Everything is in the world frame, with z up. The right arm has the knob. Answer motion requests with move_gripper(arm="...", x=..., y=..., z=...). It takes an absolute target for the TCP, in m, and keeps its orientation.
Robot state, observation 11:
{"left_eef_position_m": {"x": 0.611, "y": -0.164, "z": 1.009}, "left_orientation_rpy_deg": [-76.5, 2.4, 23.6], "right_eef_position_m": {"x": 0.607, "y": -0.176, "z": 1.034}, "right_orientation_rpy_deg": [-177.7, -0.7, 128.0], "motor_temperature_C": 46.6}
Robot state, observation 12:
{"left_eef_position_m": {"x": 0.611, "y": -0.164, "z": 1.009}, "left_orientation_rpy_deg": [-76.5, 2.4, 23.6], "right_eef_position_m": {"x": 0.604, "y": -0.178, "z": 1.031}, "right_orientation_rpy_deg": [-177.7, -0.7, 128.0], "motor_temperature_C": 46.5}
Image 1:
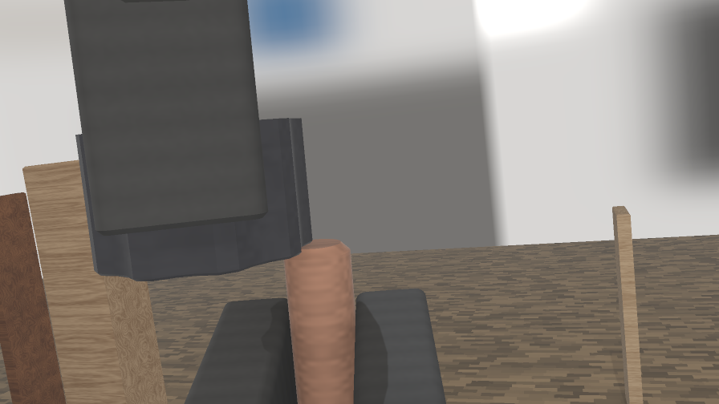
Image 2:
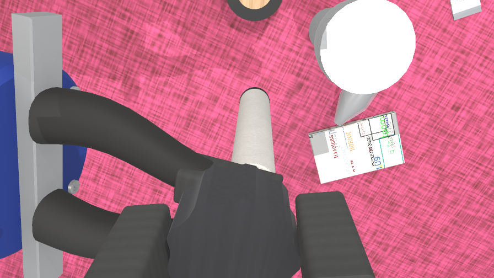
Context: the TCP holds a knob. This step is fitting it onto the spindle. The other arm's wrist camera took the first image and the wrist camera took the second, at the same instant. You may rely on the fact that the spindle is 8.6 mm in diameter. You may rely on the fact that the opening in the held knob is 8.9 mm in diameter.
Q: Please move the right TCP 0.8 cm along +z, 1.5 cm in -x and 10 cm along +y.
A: move_gripper(arm="right", x=0.589, y=-0.078, z=1.039)
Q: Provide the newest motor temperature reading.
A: 46.5 C
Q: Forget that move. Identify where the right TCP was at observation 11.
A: {"x": 0.607, "y": -0.176, "z": 1.034}
